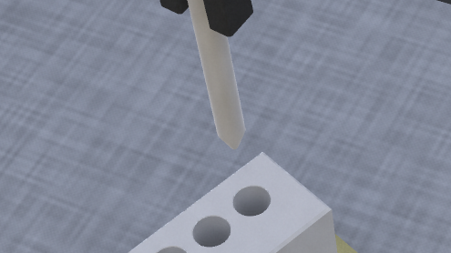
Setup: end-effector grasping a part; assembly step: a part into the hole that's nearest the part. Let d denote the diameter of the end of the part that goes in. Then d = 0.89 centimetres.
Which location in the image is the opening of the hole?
[251, 200]
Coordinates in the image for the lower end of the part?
[234, 146]
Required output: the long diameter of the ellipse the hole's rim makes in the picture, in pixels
38
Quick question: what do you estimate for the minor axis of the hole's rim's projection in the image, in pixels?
30
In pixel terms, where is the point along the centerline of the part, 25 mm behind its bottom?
[223, 94]
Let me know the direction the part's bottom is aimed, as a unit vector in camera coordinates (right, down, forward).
[0.10, 0.57, 0.81]
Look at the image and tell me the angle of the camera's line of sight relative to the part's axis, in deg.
40.0
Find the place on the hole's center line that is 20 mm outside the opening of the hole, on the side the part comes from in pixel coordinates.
[244, 163]
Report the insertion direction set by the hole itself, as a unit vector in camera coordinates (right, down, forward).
[0.10, 0.57, 0.81]
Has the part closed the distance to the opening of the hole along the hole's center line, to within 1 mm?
No
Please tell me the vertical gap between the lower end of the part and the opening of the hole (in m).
0.0314
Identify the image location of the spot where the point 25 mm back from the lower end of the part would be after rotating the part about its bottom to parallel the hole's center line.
[223, 94]
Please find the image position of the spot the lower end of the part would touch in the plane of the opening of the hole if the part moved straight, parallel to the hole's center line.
[247, 206]
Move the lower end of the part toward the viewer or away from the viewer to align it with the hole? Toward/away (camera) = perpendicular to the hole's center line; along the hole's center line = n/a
Away
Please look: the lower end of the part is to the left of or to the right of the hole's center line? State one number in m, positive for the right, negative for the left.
-0.0019
